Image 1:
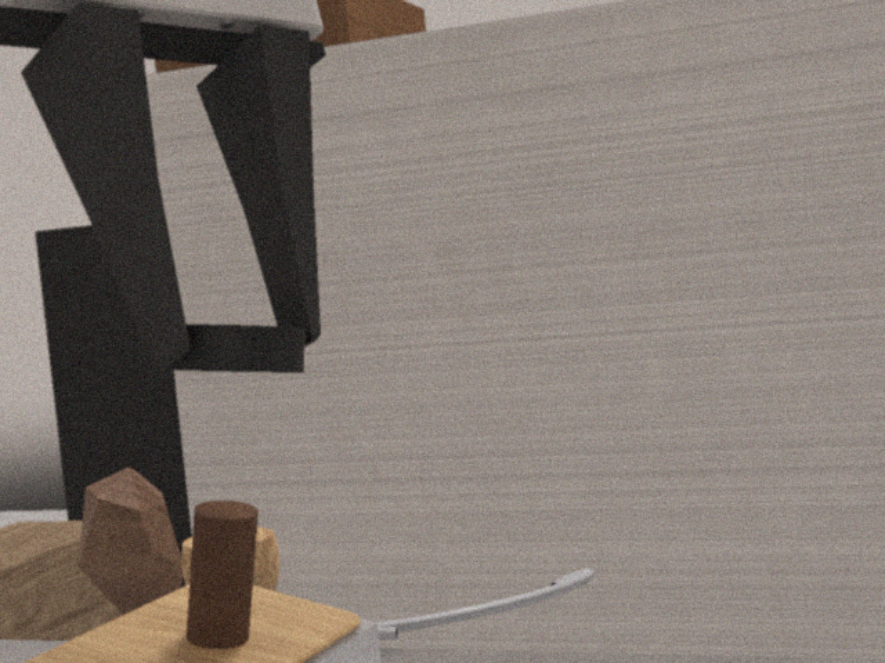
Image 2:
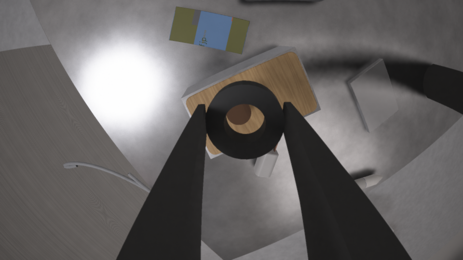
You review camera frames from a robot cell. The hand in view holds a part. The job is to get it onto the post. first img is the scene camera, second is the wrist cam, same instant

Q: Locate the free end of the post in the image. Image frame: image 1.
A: x=226, y=509
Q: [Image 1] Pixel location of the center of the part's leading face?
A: x=233, y=371
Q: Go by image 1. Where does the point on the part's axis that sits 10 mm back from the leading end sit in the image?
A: x=233, y=340
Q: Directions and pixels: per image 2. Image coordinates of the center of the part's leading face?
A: x=245, y=116
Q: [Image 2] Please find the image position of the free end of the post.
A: x=238, y=112
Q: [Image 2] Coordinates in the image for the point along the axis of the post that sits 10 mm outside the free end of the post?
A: x=238, y=114
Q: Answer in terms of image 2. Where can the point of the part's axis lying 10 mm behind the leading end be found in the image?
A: x=244, y=121
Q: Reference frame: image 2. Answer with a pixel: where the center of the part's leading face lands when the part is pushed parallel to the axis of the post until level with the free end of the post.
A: x=242, y=108
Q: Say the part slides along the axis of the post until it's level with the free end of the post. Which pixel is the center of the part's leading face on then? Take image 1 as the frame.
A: x=223, y=514
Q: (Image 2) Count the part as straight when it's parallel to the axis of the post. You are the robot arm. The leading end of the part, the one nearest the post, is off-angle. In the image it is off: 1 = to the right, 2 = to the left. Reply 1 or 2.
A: 1
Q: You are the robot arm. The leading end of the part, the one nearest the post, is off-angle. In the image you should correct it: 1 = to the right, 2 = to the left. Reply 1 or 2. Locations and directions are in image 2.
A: 2
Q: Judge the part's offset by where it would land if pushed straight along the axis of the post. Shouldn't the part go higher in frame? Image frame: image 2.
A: No
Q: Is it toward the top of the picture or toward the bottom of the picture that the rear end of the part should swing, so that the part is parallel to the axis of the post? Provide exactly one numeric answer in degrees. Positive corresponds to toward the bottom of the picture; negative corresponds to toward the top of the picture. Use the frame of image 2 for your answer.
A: -10
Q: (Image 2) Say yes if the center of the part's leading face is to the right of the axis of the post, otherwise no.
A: yes
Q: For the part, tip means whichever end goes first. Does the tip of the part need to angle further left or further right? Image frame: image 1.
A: Further left
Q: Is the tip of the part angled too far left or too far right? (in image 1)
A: Too far right
